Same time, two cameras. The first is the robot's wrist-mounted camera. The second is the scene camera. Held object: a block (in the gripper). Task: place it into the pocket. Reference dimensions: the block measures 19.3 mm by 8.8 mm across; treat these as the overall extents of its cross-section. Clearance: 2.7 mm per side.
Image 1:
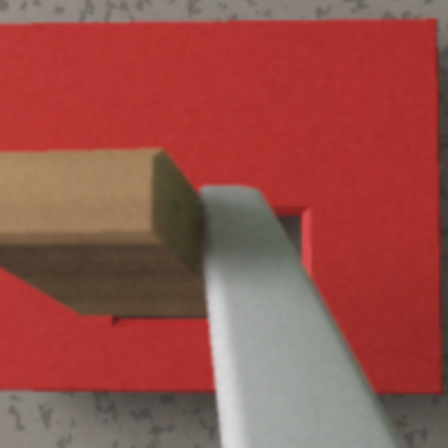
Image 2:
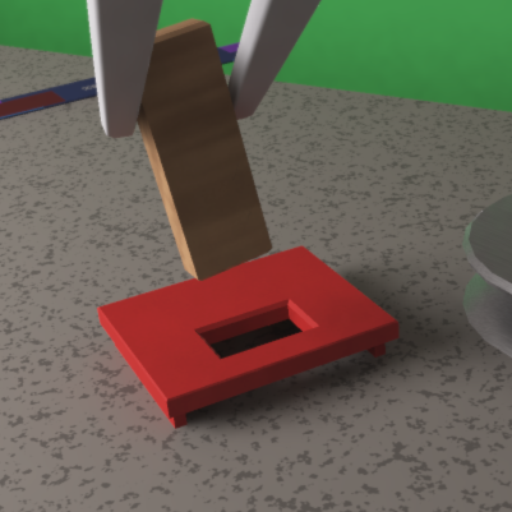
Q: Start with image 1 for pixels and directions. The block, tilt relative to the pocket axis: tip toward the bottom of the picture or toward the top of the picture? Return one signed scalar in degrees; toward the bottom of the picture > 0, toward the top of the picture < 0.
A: 7
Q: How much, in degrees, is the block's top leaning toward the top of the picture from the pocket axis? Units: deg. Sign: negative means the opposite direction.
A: 7
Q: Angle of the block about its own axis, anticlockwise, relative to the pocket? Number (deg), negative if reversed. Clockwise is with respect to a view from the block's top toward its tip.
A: 0
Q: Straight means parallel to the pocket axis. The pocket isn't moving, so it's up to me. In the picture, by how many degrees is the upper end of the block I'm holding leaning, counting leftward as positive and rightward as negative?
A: 7°
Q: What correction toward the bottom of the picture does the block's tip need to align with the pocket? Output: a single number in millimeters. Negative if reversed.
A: -2.4
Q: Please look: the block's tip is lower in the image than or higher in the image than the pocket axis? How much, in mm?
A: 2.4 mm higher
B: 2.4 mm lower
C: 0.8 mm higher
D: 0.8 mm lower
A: B
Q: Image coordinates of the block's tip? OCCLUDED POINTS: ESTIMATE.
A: (160, 281)
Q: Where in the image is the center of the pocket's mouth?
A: (211, 266)
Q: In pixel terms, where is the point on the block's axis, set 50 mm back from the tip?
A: (70, 204)
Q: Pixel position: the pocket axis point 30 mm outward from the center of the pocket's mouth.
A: (205, 258)
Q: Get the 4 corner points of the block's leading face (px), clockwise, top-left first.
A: (92, 254), (230, 252), (229, 308), (90, 309)
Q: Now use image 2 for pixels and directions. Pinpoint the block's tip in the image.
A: (229, 262)
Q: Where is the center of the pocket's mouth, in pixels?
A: (256, 327)
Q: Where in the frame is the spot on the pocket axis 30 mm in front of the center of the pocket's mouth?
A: (244, 218)
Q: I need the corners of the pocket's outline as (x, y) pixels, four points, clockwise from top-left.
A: (199, 330), (287, 301), (313, 325), (222, 356)
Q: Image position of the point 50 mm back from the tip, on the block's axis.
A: (167, 54)
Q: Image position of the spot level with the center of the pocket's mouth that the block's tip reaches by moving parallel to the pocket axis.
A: (238, 339)
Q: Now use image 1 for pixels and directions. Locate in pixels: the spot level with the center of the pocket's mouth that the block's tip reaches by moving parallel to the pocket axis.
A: (168, 284)
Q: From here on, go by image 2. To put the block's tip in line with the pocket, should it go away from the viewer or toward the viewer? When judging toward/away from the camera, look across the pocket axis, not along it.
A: Away
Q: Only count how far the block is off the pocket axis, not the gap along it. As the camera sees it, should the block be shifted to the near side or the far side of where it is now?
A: the far side
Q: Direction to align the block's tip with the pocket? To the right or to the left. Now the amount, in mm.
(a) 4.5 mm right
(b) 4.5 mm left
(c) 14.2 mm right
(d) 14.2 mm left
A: a
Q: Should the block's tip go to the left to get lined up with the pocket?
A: No
